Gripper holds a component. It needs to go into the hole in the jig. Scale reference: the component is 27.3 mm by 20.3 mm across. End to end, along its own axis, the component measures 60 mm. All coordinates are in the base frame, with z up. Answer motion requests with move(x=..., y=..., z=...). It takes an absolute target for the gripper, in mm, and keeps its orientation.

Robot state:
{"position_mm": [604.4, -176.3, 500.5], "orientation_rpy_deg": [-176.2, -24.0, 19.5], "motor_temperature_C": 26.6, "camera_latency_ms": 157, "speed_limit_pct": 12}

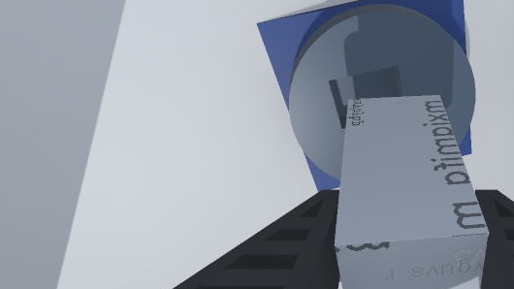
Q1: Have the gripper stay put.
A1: move(x=604.4, y=-176.3, z=500.5)
